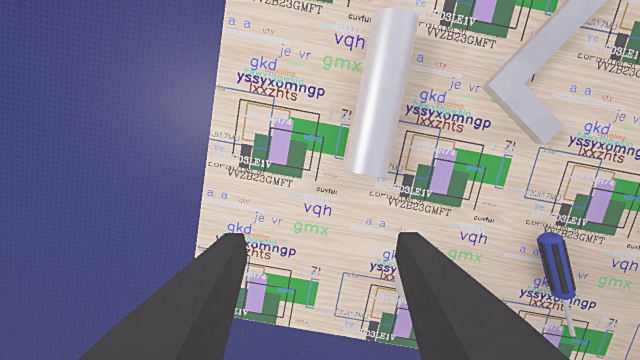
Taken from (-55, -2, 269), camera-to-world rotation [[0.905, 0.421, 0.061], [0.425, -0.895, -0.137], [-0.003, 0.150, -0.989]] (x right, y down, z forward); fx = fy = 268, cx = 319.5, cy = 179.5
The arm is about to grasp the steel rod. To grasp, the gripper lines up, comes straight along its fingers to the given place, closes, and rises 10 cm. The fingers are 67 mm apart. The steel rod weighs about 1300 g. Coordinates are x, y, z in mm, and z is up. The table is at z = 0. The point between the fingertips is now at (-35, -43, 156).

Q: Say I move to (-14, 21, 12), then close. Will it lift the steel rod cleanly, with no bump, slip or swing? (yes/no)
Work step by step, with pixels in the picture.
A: Open fingertips: (335, 135) and (405, 135)
Their height above the table: 12 mm
Way in: clear.
The fingers overlap it by 31 mm from their tips.
Width at the pads: 42 mm
Once gripped, the pads press on it about 10° from head-on.
Weight: about 1300 g
Center of mass: (379, 99)
That's more twist than the pads can resist.
Answer: no
